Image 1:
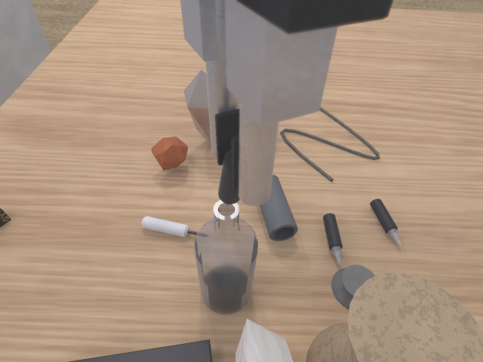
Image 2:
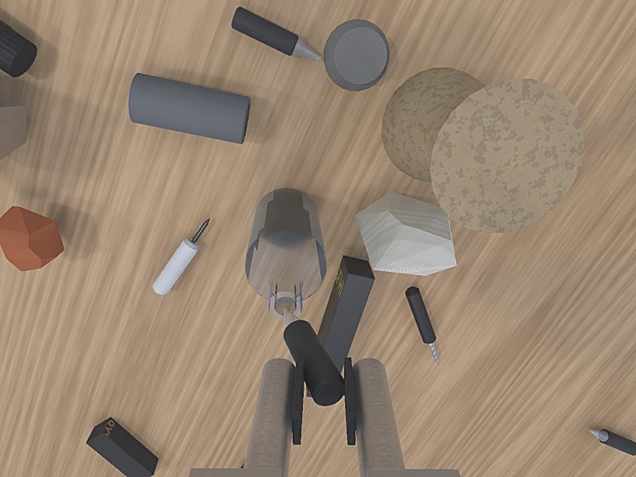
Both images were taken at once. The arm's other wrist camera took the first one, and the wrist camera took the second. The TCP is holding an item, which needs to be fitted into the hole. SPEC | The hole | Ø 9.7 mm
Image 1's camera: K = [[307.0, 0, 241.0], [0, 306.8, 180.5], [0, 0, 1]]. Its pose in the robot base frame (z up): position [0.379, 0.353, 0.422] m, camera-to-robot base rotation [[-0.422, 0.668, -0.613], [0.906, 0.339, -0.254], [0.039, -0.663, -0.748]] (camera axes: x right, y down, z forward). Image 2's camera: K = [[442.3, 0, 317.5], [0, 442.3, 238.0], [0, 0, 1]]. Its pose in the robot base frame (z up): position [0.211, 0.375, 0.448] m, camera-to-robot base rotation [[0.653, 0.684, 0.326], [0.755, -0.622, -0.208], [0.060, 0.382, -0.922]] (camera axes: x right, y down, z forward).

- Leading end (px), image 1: (226, 205)
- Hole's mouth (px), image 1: (226, 209)
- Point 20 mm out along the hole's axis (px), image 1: (226, 186)
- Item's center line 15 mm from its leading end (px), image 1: (229, 195)
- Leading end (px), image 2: (285, 310)
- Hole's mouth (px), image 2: (285, 306)
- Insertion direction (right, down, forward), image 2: [-0.06, -0.38, 0.92]
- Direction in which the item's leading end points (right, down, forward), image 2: [-0.35, -0.38, 0.86]
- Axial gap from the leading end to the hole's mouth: 3.4 mm
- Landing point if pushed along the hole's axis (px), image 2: (285, 306)
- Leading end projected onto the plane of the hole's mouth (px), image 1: (226, 209)
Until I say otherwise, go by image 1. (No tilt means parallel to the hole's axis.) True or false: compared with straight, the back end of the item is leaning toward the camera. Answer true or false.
true
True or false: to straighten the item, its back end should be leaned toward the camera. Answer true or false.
false
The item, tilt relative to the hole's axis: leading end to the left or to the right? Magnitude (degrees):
5.2 degrees left
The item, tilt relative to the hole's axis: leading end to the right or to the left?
Left
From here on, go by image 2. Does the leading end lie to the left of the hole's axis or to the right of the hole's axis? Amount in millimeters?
0.0 mm
